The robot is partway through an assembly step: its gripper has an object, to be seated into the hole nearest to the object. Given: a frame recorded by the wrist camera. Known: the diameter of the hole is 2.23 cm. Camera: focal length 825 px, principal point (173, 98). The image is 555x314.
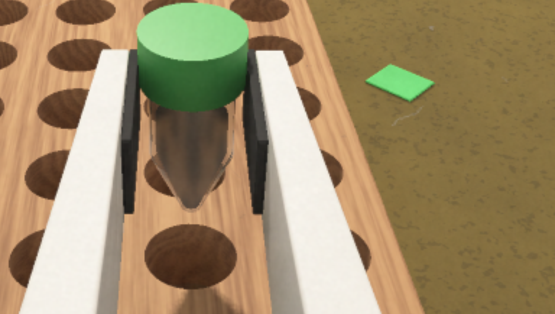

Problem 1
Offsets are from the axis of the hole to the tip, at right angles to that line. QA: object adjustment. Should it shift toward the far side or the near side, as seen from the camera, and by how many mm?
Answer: Near side, 1.2 mm

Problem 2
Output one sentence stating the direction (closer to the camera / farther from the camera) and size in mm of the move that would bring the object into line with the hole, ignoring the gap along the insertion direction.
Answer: Move it 1.2 mm closer to the camera.

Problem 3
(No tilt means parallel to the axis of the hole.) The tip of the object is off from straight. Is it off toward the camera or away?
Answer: away

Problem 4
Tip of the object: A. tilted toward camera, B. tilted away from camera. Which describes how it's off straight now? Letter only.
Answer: B
